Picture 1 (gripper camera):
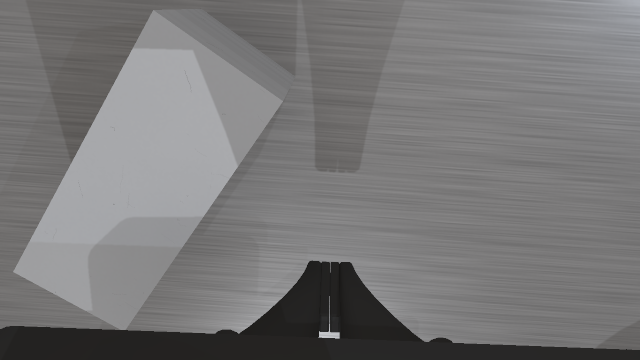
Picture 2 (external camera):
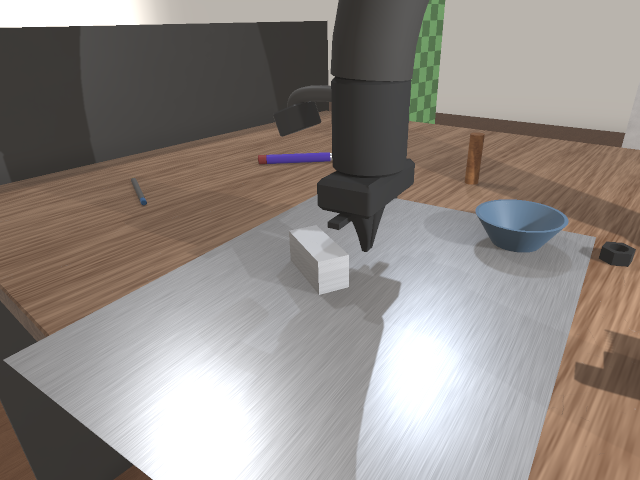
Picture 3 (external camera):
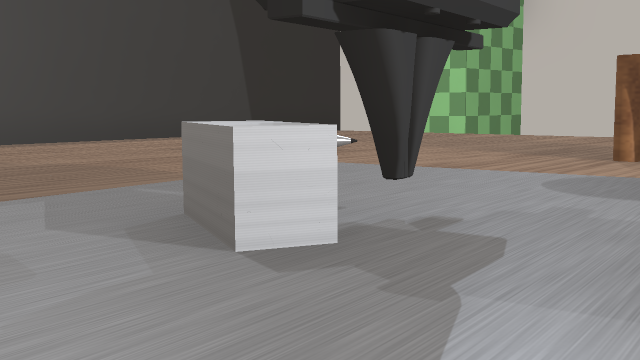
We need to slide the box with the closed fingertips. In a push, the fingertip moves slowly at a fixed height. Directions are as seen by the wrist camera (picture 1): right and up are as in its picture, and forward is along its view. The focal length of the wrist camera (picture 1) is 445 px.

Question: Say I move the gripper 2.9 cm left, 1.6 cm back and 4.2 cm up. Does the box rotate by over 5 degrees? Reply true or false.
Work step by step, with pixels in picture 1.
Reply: The push goes from (330, 269) to (216, 117).
In picture 1, it goes mostly up.
The center of mass is at (163, 168). Projected to the push's height, it's at (167, 163).
The push's line passes right of the center of mass.
Pushing up, right of the center of mass, turns it counterclockwise.
Answer: true

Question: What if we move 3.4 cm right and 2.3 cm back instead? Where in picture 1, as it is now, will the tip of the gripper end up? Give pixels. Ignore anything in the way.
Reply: (475, 288)
